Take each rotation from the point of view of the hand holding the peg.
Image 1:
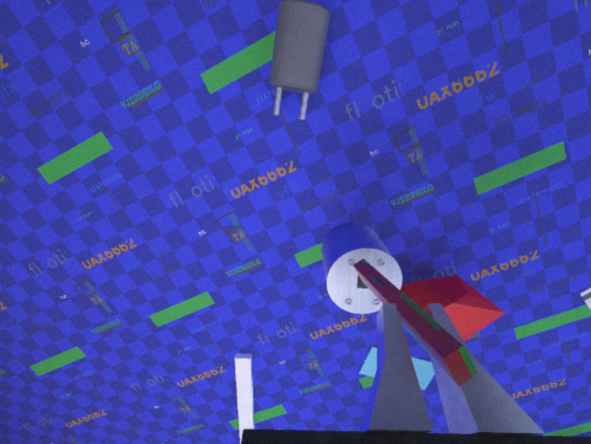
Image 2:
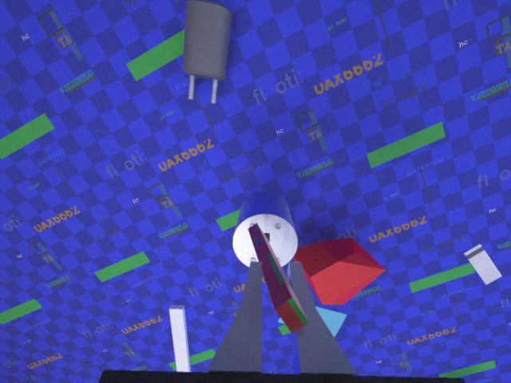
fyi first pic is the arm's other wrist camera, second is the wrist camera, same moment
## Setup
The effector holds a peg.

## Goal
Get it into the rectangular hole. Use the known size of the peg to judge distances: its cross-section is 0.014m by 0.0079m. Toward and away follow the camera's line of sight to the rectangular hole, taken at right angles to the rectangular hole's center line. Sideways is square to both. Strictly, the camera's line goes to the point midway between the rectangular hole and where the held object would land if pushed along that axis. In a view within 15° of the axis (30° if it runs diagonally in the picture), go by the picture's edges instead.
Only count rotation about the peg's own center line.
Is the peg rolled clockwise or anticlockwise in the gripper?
anticlockwise

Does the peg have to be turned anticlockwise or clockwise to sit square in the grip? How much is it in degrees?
clockwise, 32°
